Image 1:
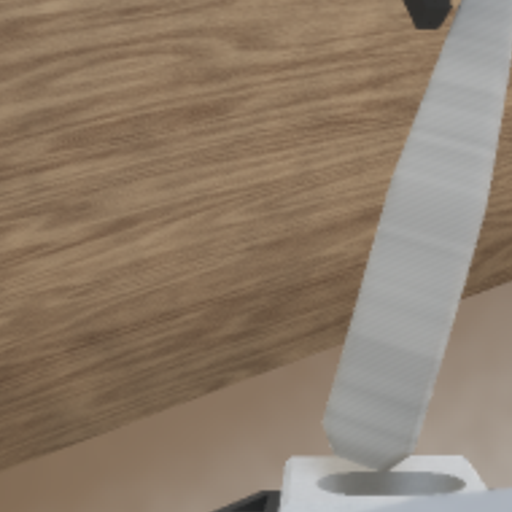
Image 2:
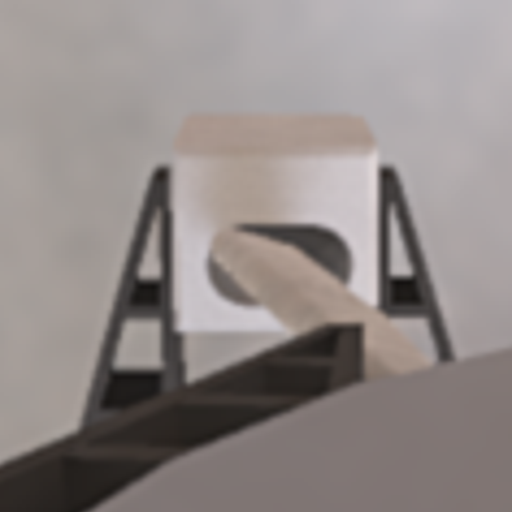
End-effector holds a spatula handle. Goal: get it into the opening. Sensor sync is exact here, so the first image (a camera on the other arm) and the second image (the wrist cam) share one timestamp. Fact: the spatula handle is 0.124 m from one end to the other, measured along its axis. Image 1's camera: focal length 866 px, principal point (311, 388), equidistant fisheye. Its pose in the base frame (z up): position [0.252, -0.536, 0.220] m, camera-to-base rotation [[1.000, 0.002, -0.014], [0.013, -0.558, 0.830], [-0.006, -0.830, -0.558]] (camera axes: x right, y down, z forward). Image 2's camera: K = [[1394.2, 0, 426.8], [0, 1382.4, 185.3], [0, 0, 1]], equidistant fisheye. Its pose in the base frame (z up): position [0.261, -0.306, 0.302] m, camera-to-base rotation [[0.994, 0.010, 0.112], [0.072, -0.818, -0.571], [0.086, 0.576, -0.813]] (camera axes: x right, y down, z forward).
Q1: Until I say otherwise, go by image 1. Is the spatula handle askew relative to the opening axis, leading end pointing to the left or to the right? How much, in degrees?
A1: left, 15.5°
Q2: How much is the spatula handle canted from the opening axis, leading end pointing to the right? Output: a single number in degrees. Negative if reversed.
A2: -15.5
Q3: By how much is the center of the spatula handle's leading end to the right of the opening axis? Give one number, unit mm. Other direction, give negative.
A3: -4.7
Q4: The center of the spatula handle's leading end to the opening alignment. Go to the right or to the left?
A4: right
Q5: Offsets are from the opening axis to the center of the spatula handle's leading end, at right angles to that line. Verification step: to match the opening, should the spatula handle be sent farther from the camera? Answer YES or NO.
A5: NO
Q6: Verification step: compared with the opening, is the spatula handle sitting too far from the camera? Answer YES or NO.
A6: YES
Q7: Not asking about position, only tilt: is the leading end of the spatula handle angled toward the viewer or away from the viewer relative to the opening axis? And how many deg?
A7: toward, 1.4°
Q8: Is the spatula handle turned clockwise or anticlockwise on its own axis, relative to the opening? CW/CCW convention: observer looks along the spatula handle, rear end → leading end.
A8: clockwise
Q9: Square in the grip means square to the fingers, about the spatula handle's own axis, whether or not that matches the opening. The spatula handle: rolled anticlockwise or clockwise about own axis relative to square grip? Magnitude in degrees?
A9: clockwise, 20.5°
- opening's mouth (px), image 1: (391, 483)
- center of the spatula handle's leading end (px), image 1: (360, 462)
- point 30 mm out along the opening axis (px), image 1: (394, 279)
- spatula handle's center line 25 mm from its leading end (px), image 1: (407, 302)
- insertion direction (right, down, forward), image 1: [0.00, 0.99, 0.16]
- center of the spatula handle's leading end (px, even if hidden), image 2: (250, 249)
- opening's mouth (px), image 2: (279, 265)
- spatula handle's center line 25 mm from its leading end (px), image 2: (297, 290)
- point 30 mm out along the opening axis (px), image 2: (281, 321)
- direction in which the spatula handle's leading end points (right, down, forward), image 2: [-0.37, -0.17, 0.91]
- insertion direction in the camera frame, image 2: [-0.11, -0.19, 0.98]
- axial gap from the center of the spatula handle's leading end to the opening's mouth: 2.4 mm
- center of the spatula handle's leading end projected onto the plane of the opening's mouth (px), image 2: (250, 245)
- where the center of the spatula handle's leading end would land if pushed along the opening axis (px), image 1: (360, 477)
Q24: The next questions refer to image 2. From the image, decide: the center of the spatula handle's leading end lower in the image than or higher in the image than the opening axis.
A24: higher
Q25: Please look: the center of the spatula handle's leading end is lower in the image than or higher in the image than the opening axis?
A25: higher
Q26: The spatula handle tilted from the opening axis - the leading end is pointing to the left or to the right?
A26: left
